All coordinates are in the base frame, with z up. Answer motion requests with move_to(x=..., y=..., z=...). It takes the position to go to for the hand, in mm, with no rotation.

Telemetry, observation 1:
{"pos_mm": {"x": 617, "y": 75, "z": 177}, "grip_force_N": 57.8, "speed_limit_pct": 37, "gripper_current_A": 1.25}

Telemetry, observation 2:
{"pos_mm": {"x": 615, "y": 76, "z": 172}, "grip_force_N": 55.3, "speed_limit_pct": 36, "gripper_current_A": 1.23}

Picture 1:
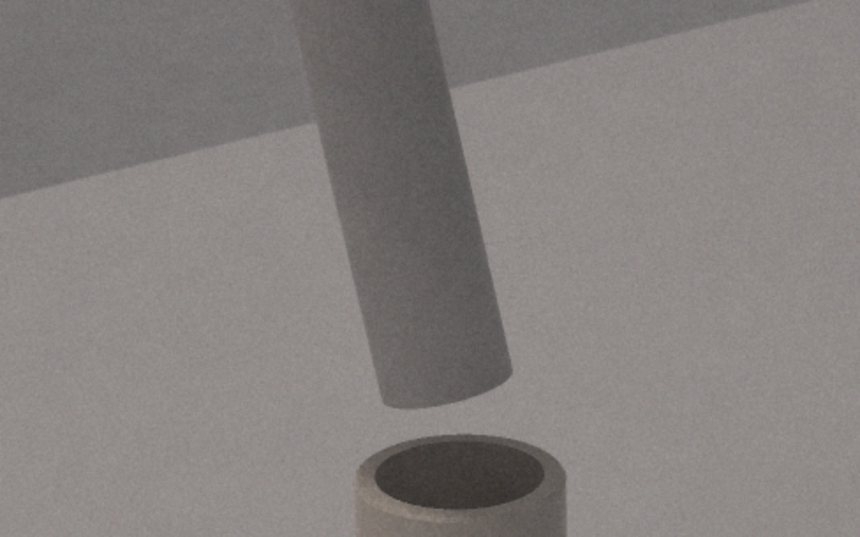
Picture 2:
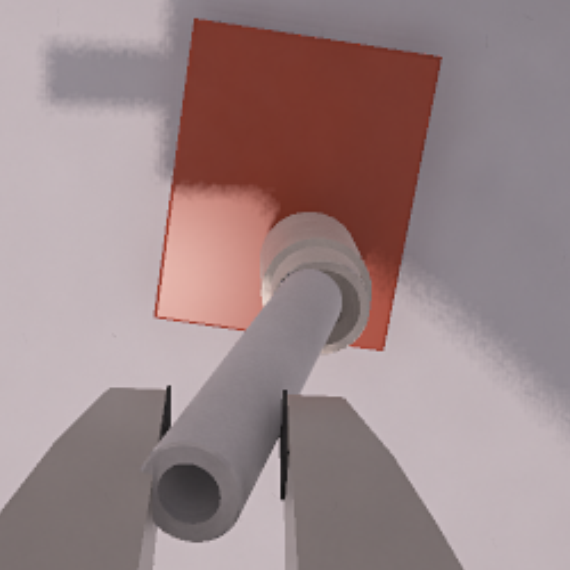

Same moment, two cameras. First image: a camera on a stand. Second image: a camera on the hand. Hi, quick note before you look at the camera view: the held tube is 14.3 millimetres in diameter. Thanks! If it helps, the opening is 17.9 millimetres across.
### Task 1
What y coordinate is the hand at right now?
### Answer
76 mm

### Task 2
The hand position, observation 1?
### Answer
{"x": 617, "y": 75, "z": 177}

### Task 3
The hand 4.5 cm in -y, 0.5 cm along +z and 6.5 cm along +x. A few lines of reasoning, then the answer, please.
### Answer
Now at {"x": 615, "y": 76, "z": 172}
Move by {"x": 65, "y": -45, "z": 5}
x: 615 + 65 = 680
y: 76 - 45 = 31
z: 172 + 5 = 177
Answer: move_to(x=680, y=31, z=177)
